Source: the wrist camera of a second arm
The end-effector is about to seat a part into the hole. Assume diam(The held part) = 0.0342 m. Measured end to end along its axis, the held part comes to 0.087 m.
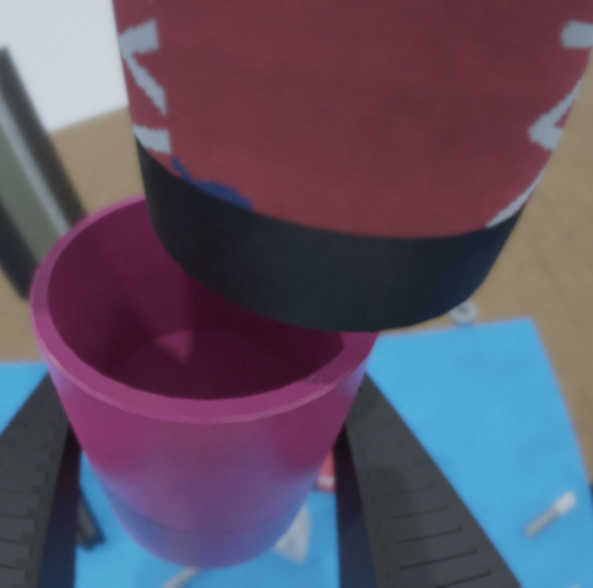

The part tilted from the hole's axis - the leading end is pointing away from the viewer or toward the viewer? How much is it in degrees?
10° away
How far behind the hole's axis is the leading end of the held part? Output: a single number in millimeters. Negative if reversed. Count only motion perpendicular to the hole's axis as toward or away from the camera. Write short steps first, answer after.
Leading end at (325,197), hole at (207,266)
Gap along the axis ≈ 11.3 mm
Pushed straight in, it lands at (309,285)
Its miss has a component of 9.2 px toward the viewer
Scale that way ≈ 5.49 px/mm
Offset = 9.2 / 5.49 = 1.7 mm
Final answer: -1.7
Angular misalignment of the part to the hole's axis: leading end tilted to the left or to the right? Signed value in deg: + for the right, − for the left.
1
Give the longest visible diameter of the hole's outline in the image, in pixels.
318
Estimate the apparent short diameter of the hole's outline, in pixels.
208
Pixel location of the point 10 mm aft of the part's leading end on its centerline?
(339,106)
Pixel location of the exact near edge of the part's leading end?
(333,324)
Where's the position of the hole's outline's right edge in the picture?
(365,282)
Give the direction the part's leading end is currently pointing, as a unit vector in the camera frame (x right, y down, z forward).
[0.05, 0.62, 0.78]
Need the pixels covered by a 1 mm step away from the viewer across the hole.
5.4
